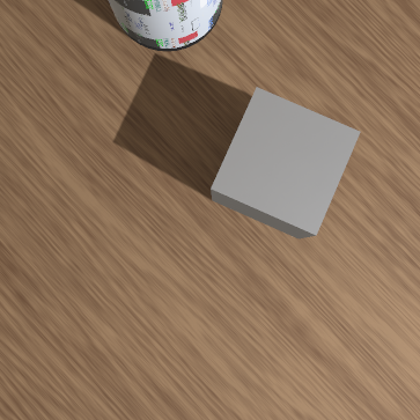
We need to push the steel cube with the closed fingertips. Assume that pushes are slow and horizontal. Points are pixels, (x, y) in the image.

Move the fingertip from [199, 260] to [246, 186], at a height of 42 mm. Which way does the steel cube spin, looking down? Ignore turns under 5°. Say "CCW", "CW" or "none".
CW
